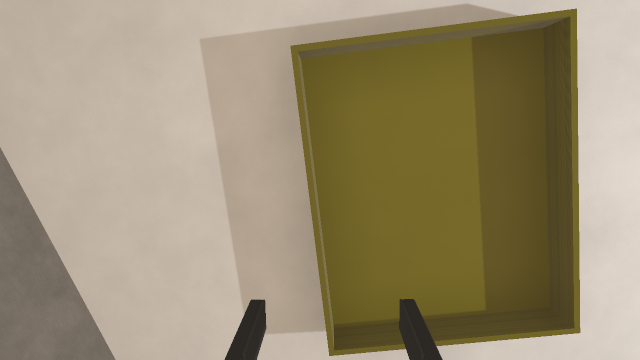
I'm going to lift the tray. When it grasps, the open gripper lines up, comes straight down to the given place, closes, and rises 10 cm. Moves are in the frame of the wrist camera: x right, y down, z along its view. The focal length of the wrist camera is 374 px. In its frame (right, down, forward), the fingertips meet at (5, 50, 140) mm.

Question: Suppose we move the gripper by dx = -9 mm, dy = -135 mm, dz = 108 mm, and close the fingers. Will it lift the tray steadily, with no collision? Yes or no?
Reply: No
